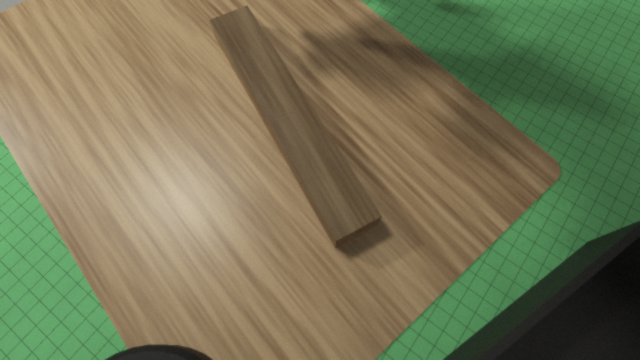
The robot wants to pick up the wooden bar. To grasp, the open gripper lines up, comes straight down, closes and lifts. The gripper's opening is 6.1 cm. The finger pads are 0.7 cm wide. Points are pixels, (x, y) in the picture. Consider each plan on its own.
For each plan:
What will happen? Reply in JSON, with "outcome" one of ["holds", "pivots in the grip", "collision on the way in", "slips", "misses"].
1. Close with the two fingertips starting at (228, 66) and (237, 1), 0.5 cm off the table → {"outcome": "collision on the way in"}
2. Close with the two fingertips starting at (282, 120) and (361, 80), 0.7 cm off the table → {"outcome": "collision on the way in"}
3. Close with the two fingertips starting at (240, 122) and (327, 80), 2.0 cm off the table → {"outcome": "misses"}
